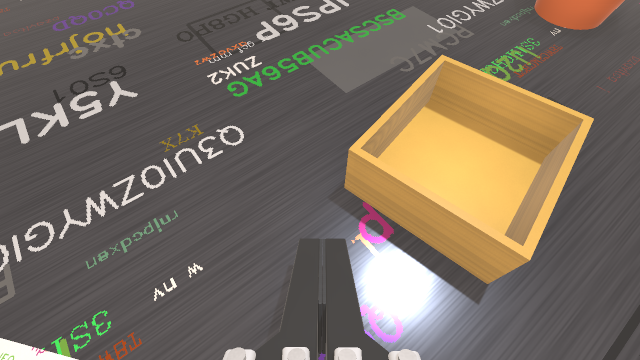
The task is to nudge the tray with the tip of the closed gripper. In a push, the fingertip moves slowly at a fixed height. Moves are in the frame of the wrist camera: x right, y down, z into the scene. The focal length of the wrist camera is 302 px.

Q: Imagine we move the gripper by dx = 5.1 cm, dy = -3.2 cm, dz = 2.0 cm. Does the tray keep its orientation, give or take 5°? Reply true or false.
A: true

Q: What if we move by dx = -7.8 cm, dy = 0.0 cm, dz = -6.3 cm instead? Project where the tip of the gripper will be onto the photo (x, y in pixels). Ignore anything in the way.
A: (9, 326)

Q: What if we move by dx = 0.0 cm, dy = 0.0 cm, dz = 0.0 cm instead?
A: (322, 260)

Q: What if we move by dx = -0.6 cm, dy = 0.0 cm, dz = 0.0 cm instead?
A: (309, 259)
